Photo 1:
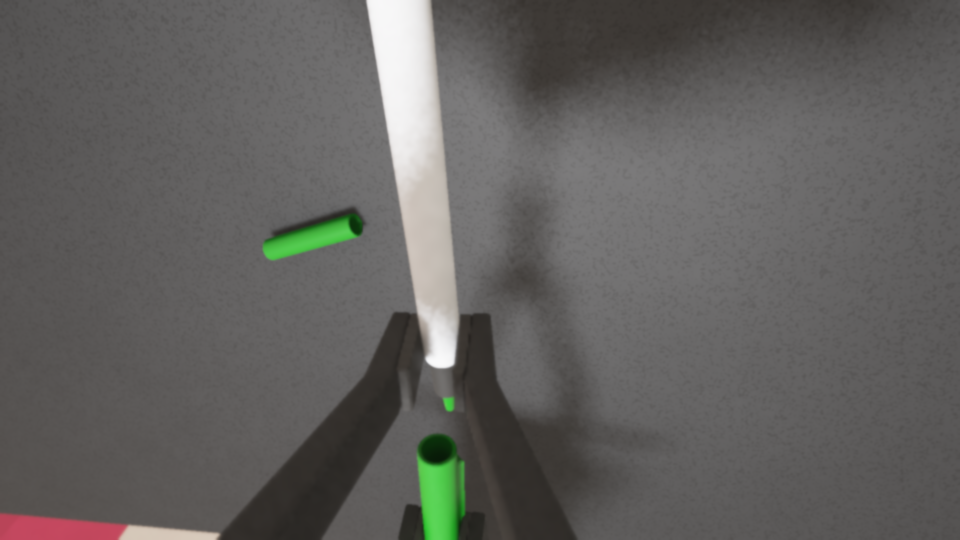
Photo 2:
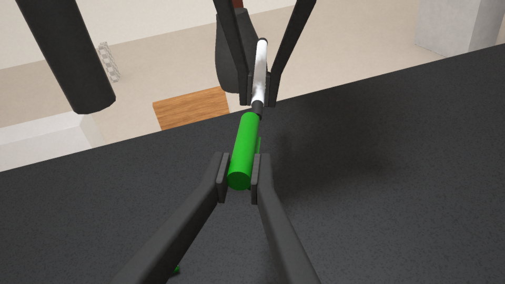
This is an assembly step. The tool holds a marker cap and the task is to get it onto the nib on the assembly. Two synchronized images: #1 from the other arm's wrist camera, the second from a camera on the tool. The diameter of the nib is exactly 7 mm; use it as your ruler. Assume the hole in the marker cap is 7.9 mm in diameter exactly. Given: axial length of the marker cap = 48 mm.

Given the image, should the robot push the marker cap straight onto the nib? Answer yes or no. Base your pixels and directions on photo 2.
No. Tilt the marker cap's back end 2° right and 7° away from the camera, pivoting on its leading end. Move the marker cap 3.2 mm right and 8.5 mm away from the camera. Then push it straight on.
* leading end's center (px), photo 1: [436, 449]
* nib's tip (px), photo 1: [450, 407]
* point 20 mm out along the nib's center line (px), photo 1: [454, 446]
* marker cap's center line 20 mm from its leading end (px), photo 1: [439, 493]
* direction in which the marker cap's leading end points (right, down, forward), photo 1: [0.01, -0.78, -0.62]
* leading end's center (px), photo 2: [250, 120]
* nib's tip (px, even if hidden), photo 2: [255, 127]
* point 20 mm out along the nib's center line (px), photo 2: [253, 151]
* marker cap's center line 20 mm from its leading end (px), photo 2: [246, 141]
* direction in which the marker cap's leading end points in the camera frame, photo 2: [0.09, -0.56, 0.82]
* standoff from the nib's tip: 5.4 mm
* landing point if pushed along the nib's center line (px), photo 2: [250, 114]
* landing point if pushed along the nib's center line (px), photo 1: [435, 438]
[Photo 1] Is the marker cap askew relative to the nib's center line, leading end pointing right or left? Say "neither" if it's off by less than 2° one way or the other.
right
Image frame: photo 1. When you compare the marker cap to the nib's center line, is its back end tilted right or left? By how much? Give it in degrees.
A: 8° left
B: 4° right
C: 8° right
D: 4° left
D
